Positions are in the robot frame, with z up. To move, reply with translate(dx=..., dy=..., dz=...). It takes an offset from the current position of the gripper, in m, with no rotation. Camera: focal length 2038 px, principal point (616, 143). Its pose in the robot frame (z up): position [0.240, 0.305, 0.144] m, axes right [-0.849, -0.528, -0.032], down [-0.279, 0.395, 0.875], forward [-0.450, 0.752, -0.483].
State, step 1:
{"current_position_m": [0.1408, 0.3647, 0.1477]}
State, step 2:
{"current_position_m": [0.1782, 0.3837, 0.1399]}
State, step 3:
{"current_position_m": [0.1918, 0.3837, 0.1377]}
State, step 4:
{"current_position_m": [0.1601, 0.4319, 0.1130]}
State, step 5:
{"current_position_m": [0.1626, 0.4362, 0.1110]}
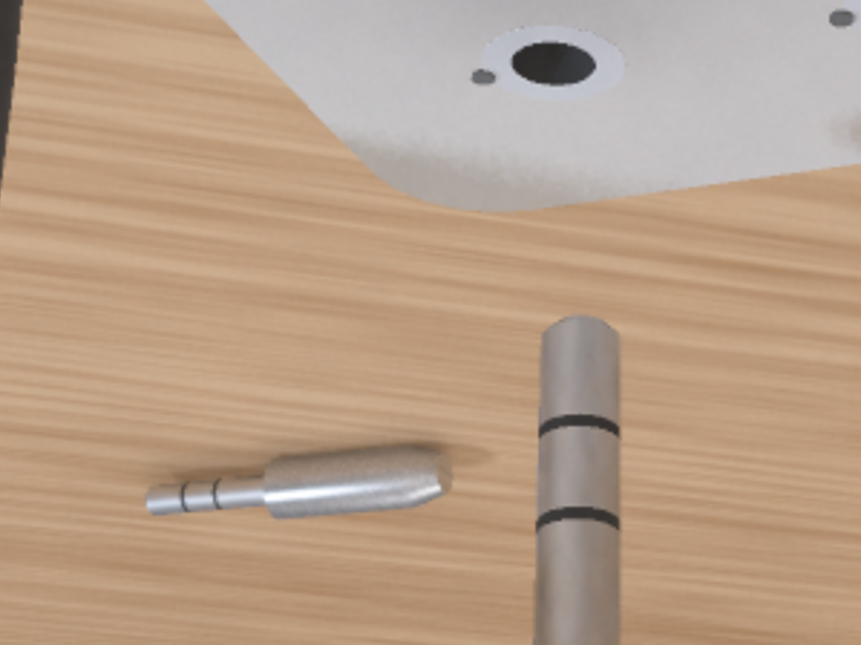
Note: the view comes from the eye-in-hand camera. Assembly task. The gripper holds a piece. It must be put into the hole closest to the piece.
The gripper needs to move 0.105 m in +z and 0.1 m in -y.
translate(dx=0.0000, dy=-0.1000, dz=0.1050)
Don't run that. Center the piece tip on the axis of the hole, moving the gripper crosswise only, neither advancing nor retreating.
translate(dx=0.0047, dy=-0.0017, dz=0.0000)
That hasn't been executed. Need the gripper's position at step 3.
[0.1918, 0.3837, 0.1377]
